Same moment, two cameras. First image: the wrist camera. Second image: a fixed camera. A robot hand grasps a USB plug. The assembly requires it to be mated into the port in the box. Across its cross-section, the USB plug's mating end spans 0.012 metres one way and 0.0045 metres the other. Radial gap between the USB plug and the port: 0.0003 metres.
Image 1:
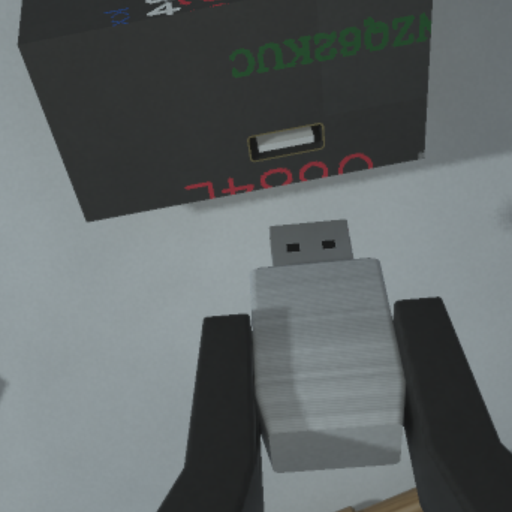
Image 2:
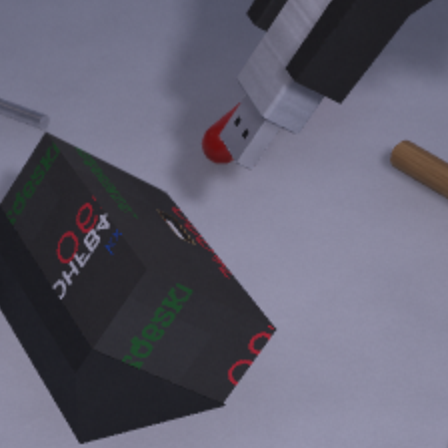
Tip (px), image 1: [308, 232]
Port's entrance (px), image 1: [286, 142]
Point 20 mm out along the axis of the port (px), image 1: [307, 222]
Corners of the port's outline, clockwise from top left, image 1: [248, 137], [321, 123], [323, 147], [252, 161]
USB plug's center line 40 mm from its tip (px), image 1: [335, 447]
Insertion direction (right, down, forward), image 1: [-0.12, -0.75, 0.65]
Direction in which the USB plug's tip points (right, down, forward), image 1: [-0.02, -0.72, 0.69]
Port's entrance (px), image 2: [175, 227]
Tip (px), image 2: [235, 153]
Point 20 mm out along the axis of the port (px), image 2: [227, 151]
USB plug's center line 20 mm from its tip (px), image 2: [287, 75]
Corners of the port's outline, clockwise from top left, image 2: [157, 209], [173, 217], [195, 244], [178, 236]
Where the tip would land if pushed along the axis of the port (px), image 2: [182, 230]
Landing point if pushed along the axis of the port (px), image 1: [286, 151]
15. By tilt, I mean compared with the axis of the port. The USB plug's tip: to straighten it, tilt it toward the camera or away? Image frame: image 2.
Toward, by 6.6°.
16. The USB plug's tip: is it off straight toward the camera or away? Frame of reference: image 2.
Away, by 6.6°.
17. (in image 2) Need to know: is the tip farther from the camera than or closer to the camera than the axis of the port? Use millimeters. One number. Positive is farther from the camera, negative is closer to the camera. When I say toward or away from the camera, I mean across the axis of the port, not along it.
1.0
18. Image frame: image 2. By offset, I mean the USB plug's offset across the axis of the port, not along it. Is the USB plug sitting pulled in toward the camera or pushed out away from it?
Pushed out away from the camera, 1.0 mm.
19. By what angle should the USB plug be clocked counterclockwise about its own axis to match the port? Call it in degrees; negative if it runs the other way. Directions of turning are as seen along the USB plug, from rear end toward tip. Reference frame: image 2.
2.3
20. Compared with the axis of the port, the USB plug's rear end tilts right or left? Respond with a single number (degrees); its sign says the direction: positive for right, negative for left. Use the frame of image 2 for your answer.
-0.1
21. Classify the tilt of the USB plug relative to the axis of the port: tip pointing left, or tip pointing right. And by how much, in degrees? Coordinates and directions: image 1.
Right, 4.8°
